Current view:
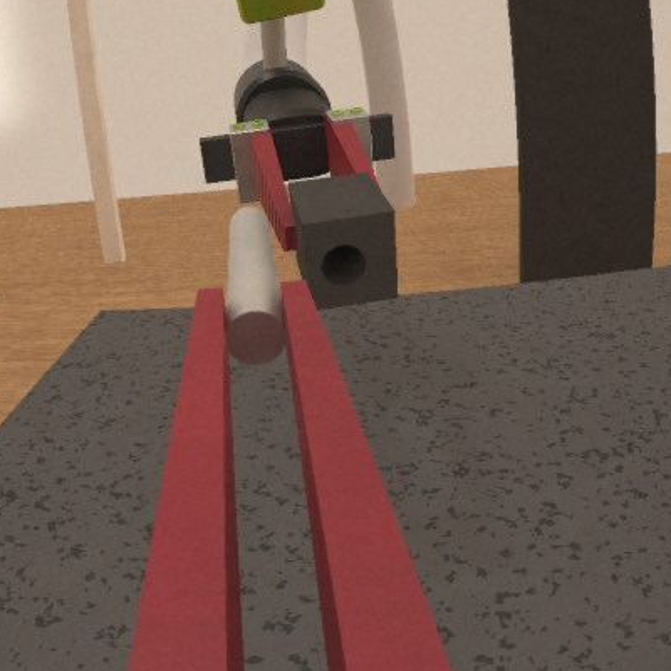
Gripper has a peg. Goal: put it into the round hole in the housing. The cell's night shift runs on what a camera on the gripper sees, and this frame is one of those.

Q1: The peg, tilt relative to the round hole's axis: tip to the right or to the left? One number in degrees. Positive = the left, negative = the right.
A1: 0
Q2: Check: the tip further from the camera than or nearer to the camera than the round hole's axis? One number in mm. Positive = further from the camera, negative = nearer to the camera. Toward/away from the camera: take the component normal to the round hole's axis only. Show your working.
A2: Tip at [249, 225], round hole at [343, 265]
Gap along the axis ≈ 1.7 mm
Pushed straight in, it lands at [249, 223]
Its miss has a component of 67.5 px nearer to the camera
Scale that way ≈ 3.29 px/mm
Offset = 67.5 / 3.29 = 20.5 mm
Answer: -20.5
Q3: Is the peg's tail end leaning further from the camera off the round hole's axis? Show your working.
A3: If it were straight, the peg would be seen about 22° from end-on
It's seen about 17° from end-on
Its tail end leans 22 - 17 = 5° nearer to the camera, so its tip points further from the camera
Answer: No
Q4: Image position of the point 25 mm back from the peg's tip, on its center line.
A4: [251, 256]
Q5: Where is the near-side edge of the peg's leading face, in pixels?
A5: [243, 207]
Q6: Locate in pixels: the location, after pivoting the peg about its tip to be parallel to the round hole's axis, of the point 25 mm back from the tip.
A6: [254, 265]
